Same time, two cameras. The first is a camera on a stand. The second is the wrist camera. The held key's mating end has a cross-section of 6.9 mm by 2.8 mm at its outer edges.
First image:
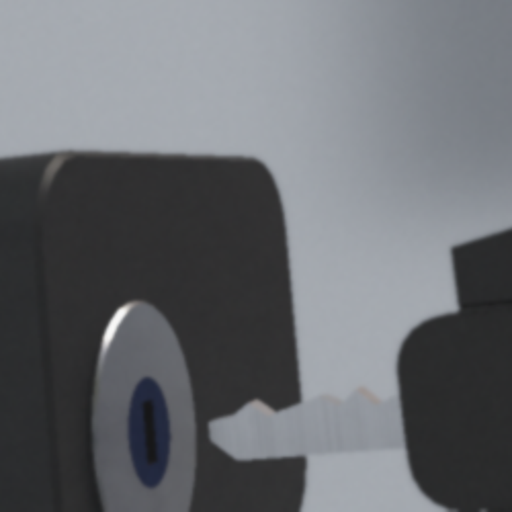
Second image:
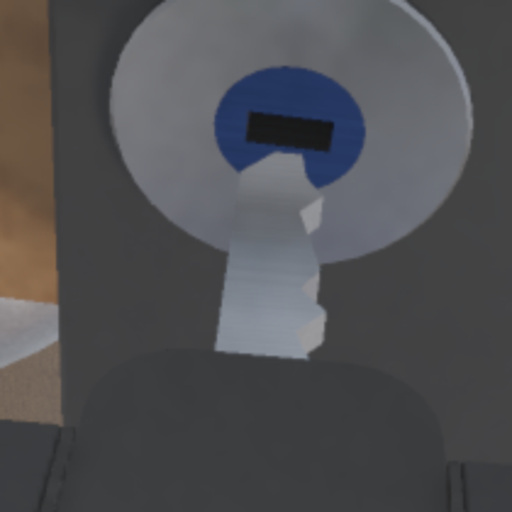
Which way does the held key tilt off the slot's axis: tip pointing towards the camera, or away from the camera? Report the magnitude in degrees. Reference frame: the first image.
away, 2°
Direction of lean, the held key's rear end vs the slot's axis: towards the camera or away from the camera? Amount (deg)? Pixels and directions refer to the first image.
towards, 2°
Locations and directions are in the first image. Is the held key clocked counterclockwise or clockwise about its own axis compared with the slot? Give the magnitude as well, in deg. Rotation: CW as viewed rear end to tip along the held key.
counterclockwise, 1°
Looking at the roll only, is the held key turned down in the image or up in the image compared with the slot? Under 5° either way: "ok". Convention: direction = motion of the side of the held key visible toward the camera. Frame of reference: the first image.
ok
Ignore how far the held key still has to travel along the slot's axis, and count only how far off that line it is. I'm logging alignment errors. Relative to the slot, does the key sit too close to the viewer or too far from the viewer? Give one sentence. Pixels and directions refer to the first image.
It sits too close to the viewer.
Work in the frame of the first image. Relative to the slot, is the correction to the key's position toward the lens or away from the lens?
Away from the lens
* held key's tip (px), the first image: (214, 429)
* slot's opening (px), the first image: (149, 432)
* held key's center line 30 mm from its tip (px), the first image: (466, 410)
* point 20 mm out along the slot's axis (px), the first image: (311, 422)
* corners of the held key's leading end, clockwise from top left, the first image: (208, 422), (217, 418), (219, 436), (210, 440)
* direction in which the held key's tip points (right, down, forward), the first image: [-0.93, 0.14, 0.34]
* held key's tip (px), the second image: (287, 168)
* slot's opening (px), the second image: (289, 131)
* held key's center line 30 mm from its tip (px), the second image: (260, 458)
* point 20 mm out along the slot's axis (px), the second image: (268, 290)
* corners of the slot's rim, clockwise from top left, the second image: (248, 110), (334, 121), (330, 152), (245, 141)
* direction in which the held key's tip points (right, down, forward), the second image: [0.05, -0.63, 0.77]
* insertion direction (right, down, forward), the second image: [0.07, -0.66, 0.75]
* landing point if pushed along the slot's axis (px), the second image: (295, 101)
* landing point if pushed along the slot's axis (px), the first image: (139, 433)
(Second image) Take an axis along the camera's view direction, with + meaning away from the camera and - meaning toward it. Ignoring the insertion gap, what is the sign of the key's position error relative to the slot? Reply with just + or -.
-
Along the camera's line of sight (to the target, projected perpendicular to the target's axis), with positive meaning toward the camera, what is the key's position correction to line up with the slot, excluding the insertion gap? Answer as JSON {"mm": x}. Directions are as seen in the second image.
{"mm": -3}
